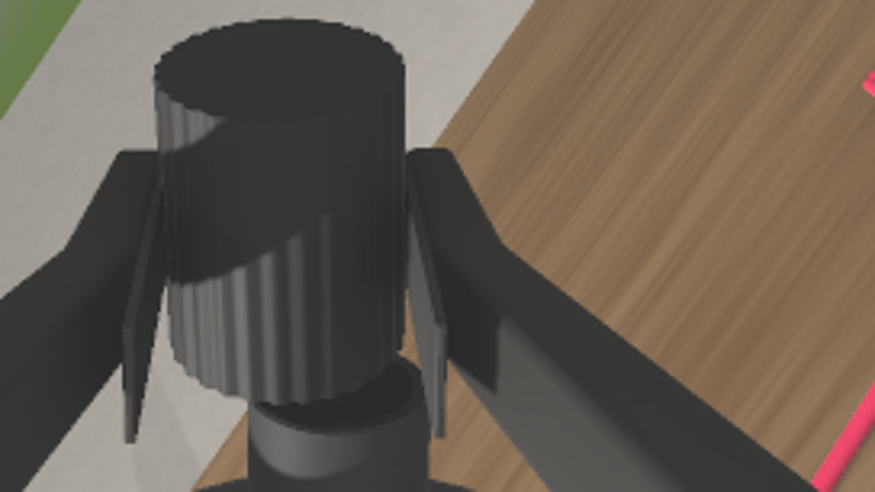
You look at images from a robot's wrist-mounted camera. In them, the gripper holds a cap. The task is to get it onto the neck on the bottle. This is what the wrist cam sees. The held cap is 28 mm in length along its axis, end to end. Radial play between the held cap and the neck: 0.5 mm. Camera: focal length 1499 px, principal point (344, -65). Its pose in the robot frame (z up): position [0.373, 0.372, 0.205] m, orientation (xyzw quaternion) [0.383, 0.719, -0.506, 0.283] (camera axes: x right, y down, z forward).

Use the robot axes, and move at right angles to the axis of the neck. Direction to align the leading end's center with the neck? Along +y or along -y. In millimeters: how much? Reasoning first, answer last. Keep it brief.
Move right ≈ 5.0 mm, along [-0.54, 0.25, -0.80]
Move to the far side ≈ 0.8 mm, along [-0.14, -0.97, -0.20]
y: 5.0 × 0.25 + 0.8 × -0.97 = 0.5 mm
Answer: +y, 0.5 mm
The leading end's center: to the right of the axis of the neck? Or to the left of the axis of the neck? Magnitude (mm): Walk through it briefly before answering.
Leading end at (287, 331), neck at (339, 383)
Gap along the axis ≈ 6.0 mm
Pushed straight on, it lands at (287, 387)
Its miss has a component of 51.3 px left
Scale that way ≈ 10.25 px/mm
Offset = 51.3 / 10.25 = 5.0 mm
Answer: Left, 5.0 mm
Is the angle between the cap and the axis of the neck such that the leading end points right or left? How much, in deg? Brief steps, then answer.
Leading end at (287, 331)
20 mm back along its center line: (282, 145)
If it were straight, that would be at (288, 133)
The difference has a component of 5.4 px left
At about 10.77 px/mm, that's 5.4 / 10.77 = 0.5 mm
Its tail end leans asin(0.5 / 20) = 1° that way, so its leading end points right
Answer: Right, 1°
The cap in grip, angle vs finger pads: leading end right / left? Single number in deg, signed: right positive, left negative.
2
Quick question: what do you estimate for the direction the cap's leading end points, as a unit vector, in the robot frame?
[0.79, -0.13, -0.60]
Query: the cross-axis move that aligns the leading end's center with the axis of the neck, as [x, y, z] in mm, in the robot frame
[-2.8, 0.5, -4.2]
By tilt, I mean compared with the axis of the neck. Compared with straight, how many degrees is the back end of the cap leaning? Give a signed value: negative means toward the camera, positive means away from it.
-8°
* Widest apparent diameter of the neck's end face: 184 px
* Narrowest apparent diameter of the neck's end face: 90 px
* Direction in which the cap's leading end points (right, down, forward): [0.01, 0.94, 0.33]
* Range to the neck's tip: 15.3 cm
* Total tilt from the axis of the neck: 8°
